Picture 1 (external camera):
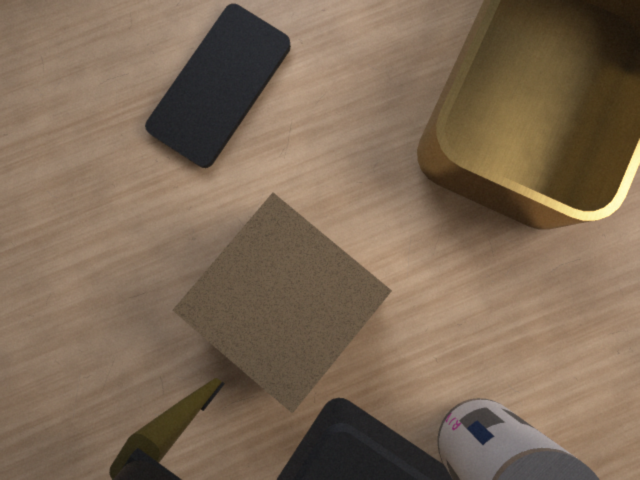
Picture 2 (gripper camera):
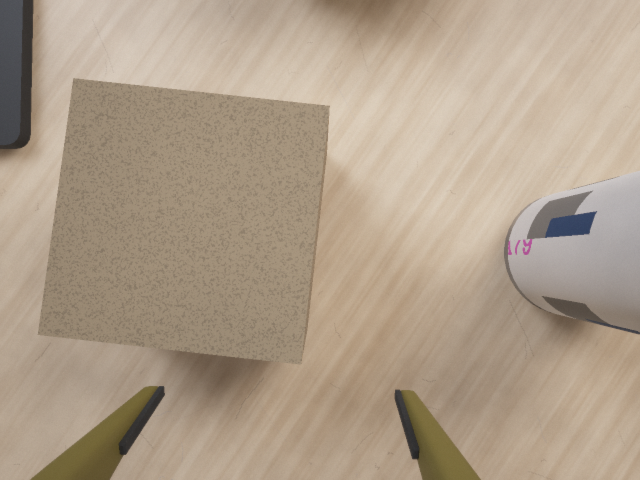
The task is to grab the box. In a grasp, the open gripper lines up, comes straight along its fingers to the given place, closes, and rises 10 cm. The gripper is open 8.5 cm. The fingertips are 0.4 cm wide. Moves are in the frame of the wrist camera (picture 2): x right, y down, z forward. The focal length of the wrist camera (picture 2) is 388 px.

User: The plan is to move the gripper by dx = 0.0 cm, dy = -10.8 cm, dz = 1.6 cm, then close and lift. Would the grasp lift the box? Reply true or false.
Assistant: false

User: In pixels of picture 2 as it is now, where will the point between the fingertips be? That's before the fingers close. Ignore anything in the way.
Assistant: (283, 115)
